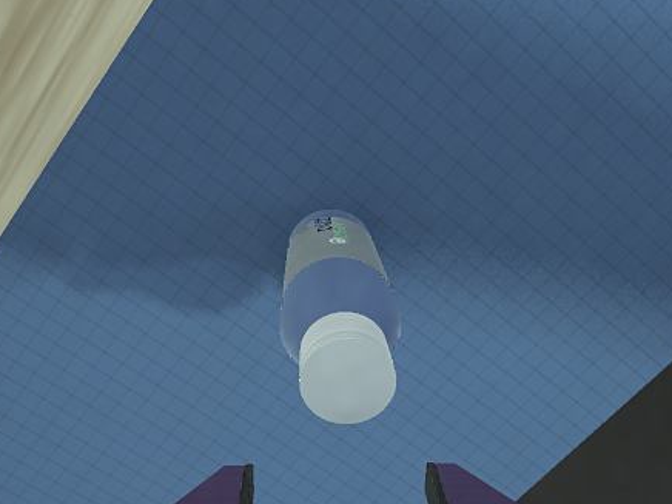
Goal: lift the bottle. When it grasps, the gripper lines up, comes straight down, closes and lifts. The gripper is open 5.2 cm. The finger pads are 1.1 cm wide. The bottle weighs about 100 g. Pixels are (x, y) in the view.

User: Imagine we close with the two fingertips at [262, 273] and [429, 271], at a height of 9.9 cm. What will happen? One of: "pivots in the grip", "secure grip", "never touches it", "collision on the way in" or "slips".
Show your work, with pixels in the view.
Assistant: Way in: clear.
Between the pads: nothing. They close 0.7 cm to the side of it.
Answer: never touches it
